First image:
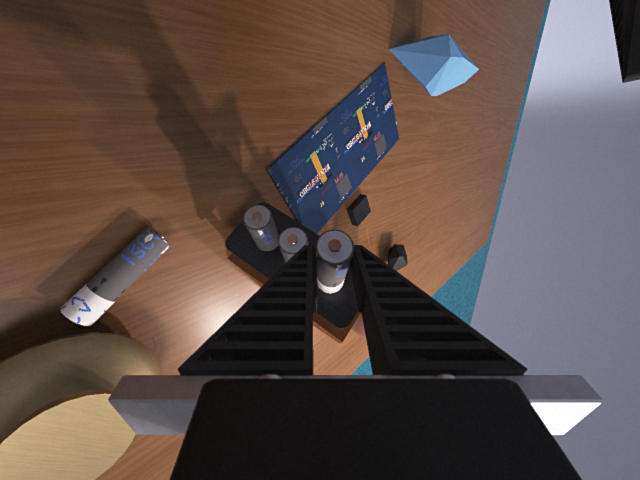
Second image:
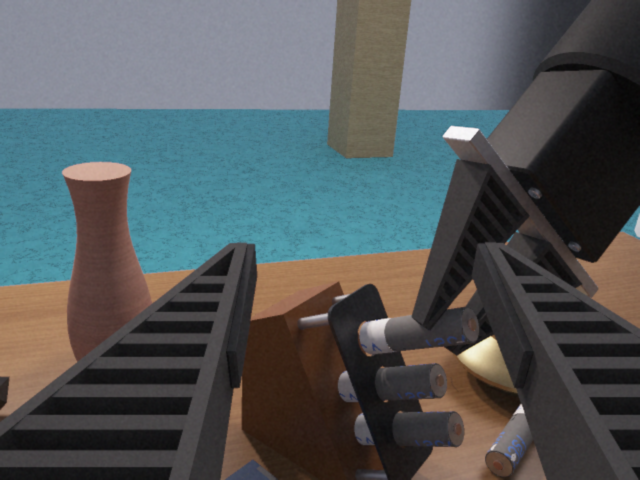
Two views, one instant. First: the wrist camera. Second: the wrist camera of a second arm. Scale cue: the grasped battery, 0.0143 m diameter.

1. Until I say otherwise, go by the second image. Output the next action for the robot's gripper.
It's lined up and straight, so slide it straight in.
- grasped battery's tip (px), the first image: (330, 280)
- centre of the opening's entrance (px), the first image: (329, 280)
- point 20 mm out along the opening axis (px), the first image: (331, 269)
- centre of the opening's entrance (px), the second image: (369, 338)
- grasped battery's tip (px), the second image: (369, 338)
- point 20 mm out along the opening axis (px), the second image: (406, 333)
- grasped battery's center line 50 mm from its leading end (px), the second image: (470, 324)
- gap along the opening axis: 0.2 mm
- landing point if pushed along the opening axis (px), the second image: (368, 338)
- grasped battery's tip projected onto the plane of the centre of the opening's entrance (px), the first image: (330, 280)
